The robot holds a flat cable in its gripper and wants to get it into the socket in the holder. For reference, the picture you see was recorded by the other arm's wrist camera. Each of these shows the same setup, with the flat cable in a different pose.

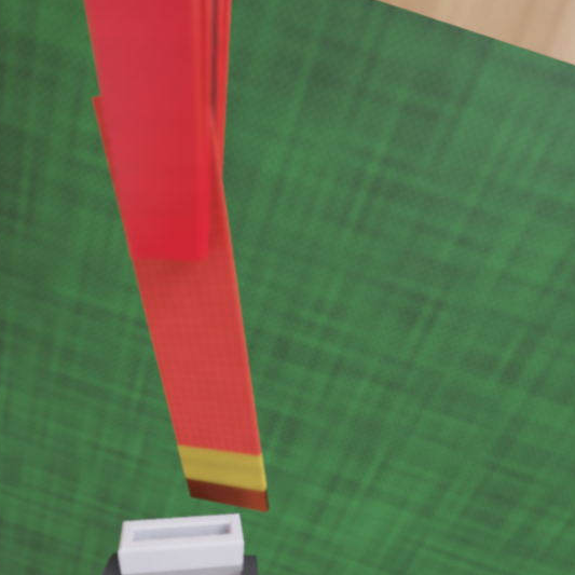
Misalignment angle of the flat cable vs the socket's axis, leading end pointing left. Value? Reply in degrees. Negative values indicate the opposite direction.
-9.7
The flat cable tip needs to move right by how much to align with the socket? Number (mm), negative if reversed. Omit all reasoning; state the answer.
-7.0
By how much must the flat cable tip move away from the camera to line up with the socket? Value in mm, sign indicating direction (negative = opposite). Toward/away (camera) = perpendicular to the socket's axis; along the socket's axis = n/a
-3.9
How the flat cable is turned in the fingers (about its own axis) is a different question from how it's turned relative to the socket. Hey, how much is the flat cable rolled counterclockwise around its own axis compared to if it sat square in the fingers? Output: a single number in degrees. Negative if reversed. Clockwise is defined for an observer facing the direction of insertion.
-17.1
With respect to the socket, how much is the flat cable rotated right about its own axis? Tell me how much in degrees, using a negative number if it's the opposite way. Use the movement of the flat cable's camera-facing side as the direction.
-29.2
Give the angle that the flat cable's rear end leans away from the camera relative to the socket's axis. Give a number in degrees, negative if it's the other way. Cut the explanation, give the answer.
4.3
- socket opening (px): [181, 530]
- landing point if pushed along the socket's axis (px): [228, 508]
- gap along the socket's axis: 1.4 mm

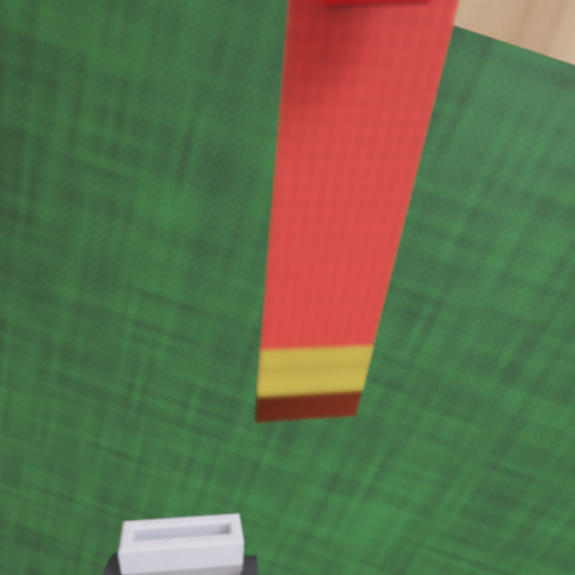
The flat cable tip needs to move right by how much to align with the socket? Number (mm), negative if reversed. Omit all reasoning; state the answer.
-16.0
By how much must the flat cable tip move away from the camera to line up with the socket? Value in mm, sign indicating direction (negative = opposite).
-2.1
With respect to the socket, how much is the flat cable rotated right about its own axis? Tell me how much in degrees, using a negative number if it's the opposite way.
2.2
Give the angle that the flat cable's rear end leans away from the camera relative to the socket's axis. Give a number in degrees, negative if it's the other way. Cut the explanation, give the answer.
-3.5
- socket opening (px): [181, 530]
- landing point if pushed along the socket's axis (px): [290, 525]
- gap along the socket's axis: 19.6 mm

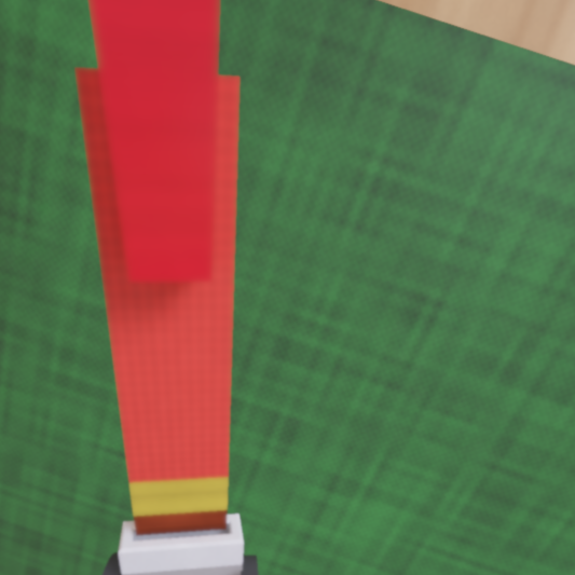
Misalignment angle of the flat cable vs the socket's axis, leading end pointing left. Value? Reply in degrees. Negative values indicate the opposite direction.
0.0
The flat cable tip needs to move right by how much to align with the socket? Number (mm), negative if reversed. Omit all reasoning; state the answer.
0.0
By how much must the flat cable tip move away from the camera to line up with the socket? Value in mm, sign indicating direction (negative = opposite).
0.0
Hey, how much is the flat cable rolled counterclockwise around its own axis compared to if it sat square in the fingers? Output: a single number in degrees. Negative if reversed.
0.0
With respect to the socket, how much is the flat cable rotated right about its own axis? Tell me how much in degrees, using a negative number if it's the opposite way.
0.0
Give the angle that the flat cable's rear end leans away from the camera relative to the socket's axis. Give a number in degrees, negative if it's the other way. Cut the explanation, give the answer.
0.0
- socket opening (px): [181, 530]
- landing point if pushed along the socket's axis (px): [181, 530]
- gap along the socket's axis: 0.1 mm

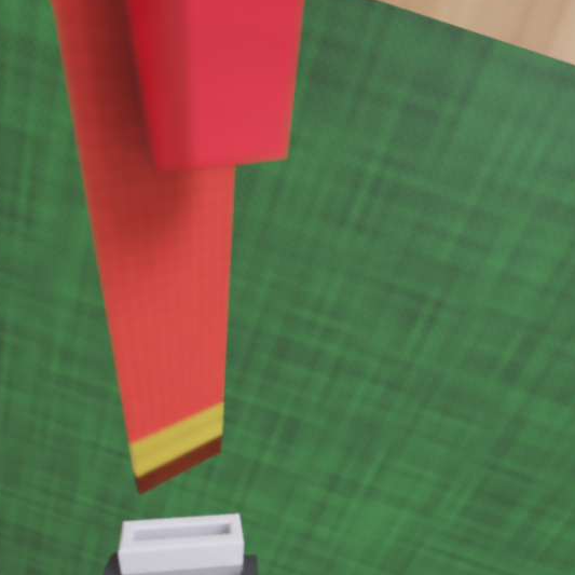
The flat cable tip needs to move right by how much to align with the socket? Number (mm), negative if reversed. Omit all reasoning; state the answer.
-0.3
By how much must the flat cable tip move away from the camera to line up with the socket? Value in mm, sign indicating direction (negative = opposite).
-2.5
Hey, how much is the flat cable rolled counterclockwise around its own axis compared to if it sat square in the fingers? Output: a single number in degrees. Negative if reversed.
1.0
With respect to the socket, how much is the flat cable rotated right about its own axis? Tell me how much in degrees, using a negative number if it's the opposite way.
30.2
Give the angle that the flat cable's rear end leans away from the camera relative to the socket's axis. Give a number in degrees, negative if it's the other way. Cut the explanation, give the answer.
-11.2
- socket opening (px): [181, 530]
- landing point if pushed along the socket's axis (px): [183, 516]
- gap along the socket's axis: 9.3 mm

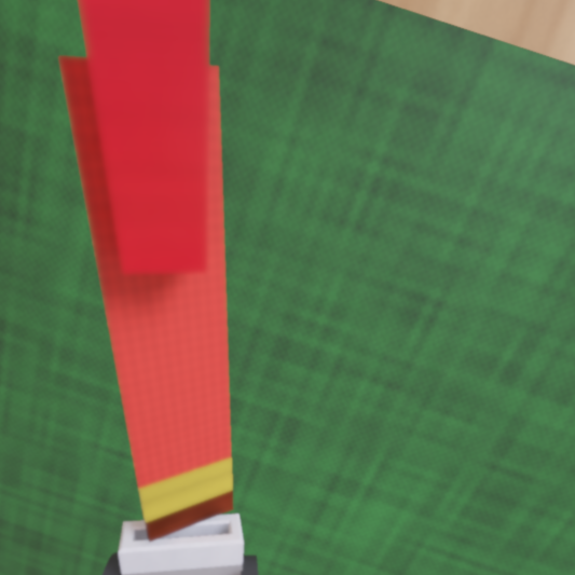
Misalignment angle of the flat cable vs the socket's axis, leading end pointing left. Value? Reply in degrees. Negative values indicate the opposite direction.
-2.9
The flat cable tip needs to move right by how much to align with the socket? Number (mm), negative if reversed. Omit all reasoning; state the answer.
-1.5
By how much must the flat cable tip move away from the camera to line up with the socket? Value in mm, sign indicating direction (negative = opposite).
-0.4
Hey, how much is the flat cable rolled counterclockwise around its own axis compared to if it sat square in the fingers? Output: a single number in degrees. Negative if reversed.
19.7
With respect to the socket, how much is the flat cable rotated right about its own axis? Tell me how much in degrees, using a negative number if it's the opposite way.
19.7
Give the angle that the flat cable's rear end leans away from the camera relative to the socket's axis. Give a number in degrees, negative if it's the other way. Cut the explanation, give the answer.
0.5
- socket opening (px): [181, 530]
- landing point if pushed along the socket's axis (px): [192, 527]
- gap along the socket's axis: 1.0 mm

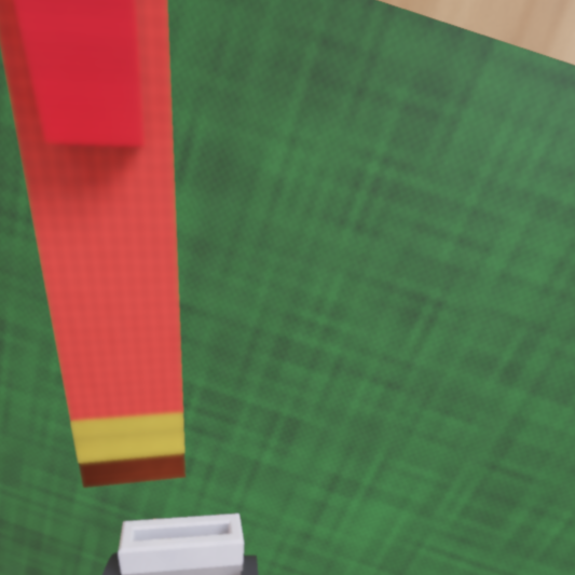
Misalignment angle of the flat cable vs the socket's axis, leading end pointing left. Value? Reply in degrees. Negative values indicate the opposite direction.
0.3
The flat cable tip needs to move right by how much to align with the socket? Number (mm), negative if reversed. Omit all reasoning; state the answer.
5.7
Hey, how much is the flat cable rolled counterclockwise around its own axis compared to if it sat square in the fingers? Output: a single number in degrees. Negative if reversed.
0.0
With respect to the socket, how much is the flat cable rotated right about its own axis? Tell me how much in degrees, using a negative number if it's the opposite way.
4.0
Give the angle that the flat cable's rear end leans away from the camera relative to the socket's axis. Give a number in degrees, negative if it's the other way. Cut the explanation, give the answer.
2.2
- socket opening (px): [181, 530]
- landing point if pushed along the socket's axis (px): [142, 533]
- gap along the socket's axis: 10.4 mm

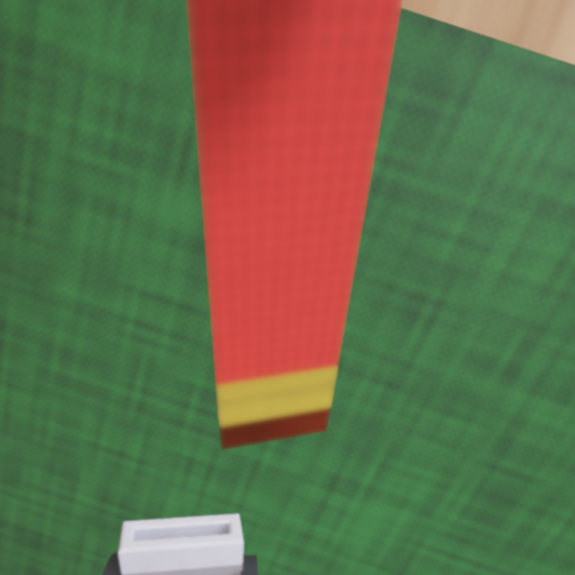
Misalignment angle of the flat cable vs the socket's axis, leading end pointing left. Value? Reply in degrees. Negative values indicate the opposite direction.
-3.3
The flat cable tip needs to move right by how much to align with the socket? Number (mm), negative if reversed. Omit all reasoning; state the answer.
-11.9
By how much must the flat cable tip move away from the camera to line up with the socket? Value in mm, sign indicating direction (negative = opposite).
1.5
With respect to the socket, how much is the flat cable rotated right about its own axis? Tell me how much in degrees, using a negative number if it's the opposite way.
5.4
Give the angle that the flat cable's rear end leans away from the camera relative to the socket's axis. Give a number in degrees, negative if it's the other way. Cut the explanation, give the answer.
-11.4
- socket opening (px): [181, 530]
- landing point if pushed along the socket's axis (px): [264, 540]
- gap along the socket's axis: 18.4 mm

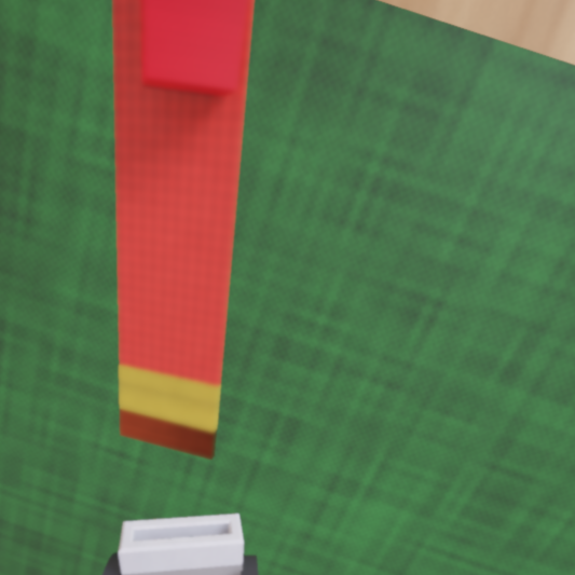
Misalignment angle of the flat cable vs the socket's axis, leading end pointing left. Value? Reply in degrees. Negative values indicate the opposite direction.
4.7
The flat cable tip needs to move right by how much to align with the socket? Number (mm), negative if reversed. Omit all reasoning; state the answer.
1.5
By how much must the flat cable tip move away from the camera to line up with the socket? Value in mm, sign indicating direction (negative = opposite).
-1.2
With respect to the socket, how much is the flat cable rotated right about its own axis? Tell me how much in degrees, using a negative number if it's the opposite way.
-24.7
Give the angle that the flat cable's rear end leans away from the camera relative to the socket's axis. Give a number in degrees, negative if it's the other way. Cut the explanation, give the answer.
5.2
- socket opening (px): [181, 530]
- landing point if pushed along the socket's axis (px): [171, 525]
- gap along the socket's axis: 15.0 mm
